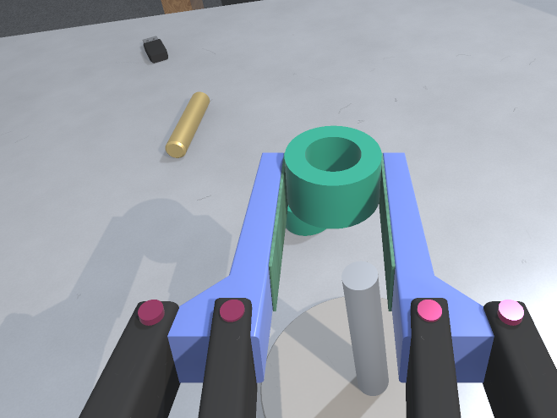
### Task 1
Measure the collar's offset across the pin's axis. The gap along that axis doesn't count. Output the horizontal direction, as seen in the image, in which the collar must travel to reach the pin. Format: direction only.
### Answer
right

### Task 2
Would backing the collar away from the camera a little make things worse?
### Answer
Yes

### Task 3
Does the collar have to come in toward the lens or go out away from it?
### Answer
in

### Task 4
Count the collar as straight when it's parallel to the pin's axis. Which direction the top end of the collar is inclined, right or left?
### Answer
It is inclined to the right.
